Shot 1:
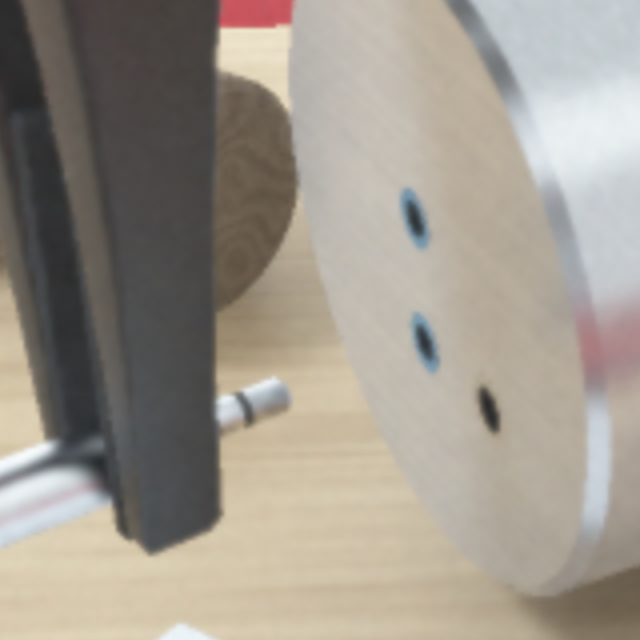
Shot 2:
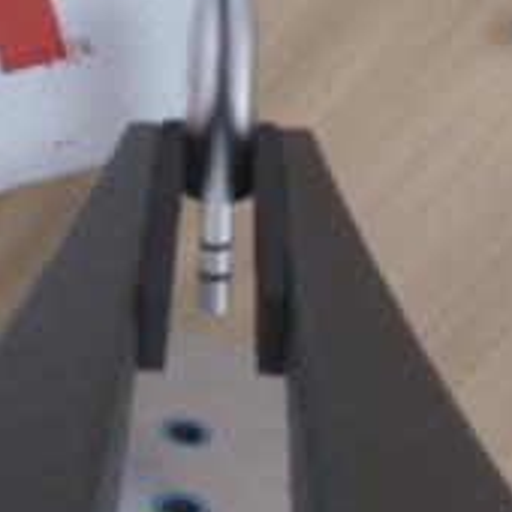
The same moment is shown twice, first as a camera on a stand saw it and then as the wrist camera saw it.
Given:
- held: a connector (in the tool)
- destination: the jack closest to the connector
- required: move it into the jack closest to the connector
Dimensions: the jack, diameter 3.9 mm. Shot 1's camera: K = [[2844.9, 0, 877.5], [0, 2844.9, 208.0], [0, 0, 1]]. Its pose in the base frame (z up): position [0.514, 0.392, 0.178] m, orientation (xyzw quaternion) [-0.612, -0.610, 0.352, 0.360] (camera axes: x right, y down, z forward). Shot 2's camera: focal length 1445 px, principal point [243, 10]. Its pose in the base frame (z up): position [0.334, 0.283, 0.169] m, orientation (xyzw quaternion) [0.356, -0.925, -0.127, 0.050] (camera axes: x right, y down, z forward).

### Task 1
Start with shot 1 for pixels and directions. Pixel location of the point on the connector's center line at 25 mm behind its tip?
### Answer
[39, 489]

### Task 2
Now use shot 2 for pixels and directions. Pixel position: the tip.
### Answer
[213, 311]

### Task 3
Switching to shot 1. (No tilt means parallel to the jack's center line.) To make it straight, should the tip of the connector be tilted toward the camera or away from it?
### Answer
The tip should be tilted 6° toward the camera.

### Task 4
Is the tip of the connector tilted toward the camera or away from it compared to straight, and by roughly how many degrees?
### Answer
Away from the camera, 6°

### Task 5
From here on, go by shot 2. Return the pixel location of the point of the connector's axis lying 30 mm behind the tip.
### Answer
[223, 44]

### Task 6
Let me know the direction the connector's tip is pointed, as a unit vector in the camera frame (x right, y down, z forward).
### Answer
[-0.04, 0.96, 0.27]

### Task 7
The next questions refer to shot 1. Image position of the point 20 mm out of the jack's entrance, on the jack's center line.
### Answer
[230, 404]

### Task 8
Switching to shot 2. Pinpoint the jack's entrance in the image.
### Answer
[185, 433]

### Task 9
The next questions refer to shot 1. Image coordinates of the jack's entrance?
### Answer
[425, 343]

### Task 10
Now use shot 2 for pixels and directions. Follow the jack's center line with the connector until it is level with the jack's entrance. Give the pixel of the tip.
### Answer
[192, 428]

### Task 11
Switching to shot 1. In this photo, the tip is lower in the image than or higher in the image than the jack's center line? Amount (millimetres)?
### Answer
Lower, 0.6 mm

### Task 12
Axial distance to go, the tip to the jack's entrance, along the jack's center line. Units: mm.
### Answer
14.4 mm

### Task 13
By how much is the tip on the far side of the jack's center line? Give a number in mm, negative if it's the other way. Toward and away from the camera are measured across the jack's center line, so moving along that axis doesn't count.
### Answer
1.2

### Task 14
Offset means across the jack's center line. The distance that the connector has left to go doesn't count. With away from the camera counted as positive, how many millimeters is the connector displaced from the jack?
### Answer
1.2 mm

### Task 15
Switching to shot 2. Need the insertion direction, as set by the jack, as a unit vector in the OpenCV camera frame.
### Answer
[-0.16, 0.95, 0.27]

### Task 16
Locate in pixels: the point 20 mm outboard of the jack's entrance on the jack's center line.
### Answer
[214, 267]

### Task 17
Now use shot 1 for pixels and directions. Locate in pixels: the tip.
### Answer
[284, 393]

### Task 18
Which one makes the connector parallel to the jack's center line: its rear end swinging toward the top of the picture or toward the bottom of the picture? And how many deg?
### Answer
Up, 4°

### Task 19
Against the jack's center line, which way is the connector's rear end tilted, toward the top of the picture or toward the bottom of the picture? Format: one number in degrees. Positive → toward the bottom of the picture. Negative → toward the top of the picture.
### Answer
4

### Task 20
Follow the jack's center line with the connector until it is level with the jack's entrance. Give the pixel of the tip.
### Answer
[423, 349]
